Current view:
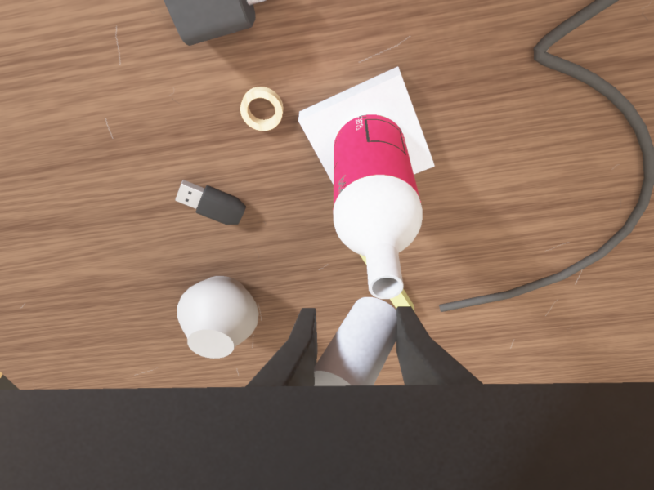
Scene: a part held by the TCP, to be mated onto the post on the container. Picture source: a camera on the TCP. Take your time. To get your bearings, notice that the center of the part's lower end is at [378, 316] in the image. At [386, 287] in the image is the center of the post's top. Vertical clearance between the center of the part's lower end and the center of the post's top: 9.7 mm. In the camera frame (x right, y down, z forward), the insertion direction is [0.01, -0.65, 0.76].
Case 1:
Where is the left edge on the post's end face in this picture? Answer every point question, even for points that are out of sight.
[368, 289]

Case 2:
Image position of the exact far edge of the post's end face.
[387, 299]

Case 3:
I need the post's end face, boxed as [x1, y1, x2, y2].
[368, 275, 403, 299]

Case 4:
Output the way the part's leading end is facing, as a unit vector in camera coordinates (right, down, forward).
[0.46, -0.58, 0.67]

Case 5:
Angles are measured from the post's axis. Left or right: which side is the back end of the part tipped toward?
Left

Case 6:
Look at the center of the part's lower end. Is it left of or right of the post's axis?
Left

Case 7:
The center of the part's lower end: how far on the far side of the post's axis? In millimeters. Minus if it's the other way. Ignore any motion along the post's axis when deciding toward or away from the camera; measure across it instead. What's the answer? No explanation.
2.6
